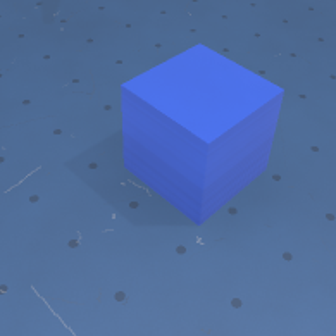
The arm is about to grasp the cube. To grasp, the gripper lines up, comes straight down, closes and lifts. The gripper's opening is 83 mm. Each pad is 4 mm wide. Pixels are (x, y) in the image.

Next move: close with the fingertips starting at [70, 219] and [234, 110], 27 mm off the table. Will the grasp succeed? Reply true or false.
false
